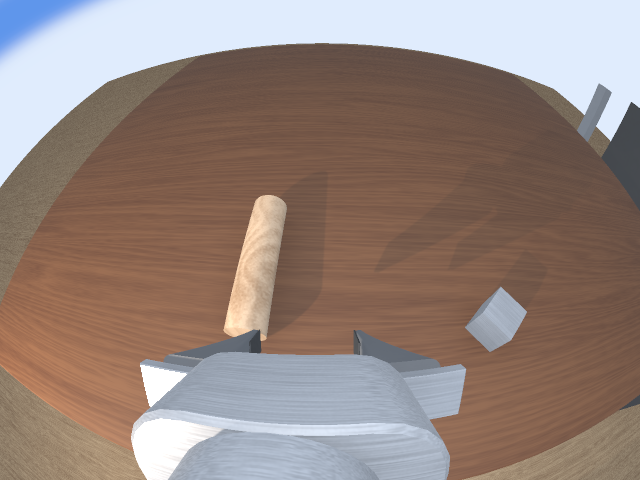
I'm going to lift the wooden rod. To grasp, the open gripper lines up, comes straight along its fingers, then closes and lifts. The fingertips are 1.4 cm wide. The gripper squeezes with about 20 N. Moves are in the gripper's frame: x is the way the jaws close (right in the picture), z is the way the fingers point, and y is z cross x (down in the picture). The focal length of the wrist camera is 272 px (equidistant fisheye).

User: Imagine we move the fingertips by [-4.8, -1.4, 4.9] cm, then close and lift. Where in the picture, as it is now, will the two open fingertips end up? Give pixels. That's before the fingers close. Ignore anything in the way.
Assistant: [216, 300] and [285, 303]

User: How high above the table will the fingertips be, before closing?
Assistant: 2.1 cm

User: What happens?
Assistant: It's held firmly, and lifts cleanly.
